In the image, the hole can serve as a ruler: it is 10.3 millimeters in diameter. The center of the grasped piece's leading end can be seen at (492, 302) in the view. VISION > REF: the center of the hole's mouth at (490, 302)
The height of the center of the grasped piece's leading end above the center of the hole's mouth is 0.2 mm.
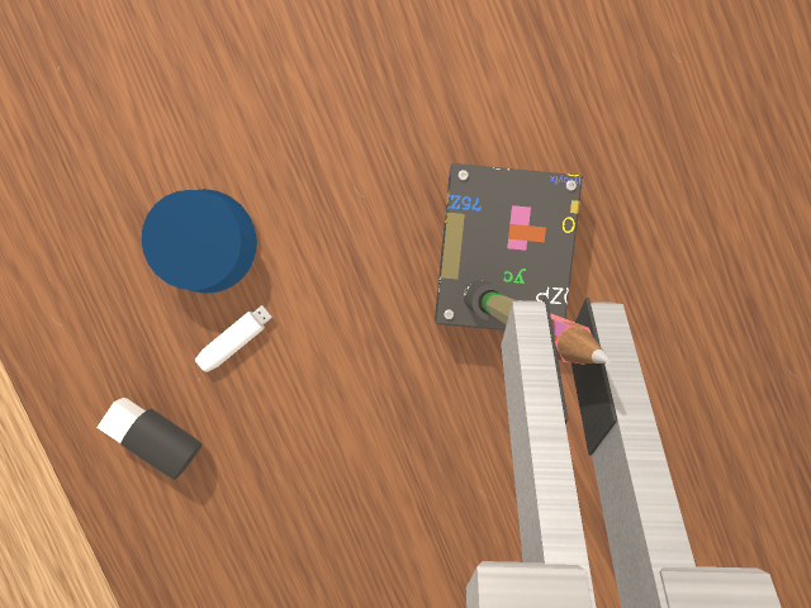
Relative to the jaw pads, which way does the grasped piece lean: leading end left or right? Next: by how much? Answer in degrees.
0 degrees
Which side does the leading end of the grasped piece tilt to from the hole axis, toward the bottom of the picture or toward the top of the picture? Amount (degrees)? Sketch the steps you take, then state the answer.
Leading end at (492, 302)
50 mm back along its center line: (516, 314)
If it were straight, that would be at (515, 314)
The difference has a component of 0.0 px toward the bottom of the picture
At about 3.09 px/mm, that's 0.0 / 3.09 = 0.0 mm
Its tail end leans asin(0.0 / 50) = 0° that way
Answer: 0 degrees
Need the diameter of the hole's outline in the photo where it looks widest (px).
25 px
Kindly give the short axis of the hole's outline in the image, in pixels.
24 px
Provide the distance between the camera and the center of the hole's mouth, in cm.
22.6 cm
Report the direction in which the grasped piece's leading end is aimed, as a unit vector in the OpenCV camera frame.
[0.00, -0.08, 1.00]
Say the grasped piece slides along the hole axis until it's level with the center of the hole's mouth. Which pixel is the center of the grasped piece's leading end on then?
(492, 302)
